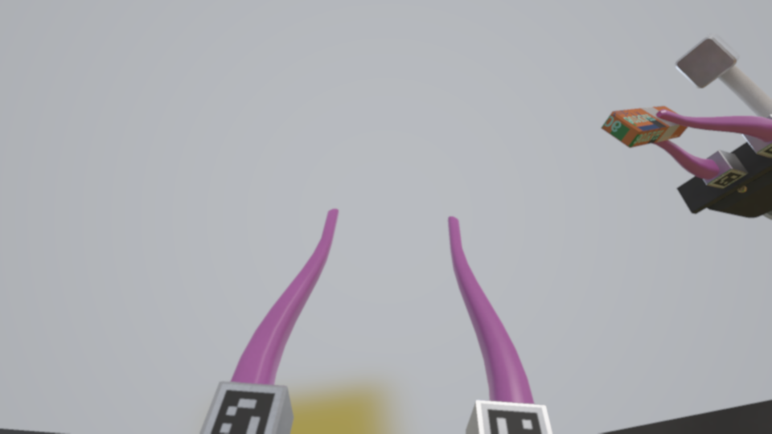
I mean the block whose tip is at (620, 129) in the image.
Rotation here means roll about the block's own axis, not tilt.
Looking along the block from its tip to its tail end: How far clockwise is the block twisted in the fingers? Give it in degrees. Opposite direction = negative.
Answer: -14
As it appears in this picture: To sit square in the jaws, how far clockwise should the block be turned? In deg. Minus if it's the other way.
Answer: 14
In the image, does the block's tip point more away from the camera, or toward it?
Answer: Toward
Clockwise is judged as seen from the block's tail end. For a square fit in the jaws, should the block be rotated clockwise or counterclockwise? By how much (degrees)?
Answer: Counterclockwise, 14 degrees
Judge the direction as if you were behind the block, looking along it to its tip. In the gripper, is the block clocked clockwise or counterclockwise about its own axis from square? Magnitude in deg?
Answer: Clockwise, 14 degrees
